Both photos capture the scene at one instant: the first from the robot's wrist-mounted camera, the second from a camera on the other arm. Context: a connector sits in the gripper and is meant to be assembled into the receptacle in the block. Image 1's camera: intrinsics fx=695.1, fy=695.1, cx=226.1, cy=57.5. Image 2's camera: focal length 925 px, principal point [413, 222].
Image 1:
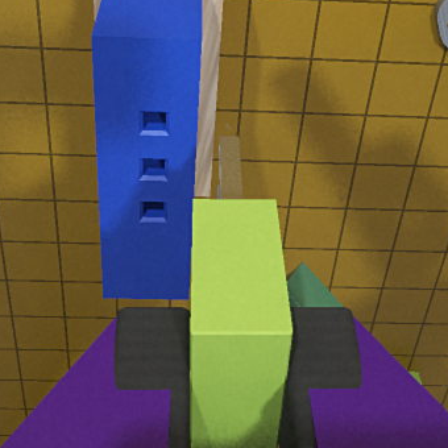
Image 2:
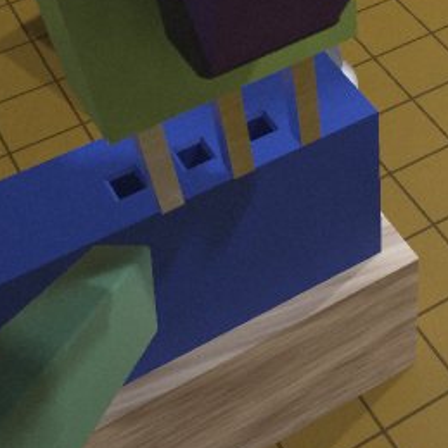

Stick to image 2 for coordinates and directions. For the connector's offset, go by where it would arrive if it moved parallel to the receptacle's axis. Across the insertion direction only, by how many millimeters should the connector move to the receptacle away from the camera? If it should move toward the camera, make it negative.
+13.5 mm

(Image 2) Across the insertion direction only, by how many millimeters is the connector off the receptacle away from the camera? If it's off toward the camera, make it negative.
-13.5 mm

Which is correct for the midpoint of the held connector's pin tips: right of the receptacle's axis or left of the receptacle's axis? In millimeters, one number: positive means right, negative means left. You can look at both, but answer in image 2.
+6.7

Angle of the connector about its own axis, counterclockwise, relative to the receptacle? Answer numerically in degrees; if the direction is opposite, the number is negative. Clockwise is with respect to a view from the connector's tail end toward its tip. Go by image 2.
+2

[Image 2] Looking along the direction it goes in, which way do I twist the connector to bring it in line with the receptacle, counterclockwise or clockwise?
Twist it 2° clockwise.

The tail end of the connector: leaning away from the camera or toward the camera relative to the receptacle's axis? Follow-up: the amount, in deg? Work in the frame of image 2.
0°
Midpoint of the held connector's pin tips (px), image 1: [226, 191]
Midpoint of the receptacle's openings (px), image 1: [153, 169]
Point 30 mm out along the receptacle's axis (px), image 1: [143, 284]
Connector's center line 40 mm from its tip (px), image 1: [234, 376]
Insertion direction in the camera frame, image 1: [-0.03, -0.52, 0.85]
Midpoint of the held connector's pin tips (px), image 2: [239, 167]
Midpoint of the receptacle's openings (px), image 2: [192, 153]
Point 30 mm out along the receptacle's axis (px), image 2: [156, 13]
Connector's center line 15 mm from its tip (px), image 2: [224, 97]
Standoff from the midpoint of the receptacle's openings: 8.9 mm
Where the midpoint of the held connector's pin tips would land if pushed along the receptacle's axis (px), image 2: [246, 203]
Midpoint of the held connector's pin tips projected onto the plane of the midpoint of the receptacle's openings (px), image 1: [225, 162]

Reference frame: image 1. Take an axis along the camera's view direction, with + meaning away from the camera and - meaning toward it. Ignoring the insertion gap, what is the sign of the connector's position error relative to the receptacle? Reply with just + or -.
-

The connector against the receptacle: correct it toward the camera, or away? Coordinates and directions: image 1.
away
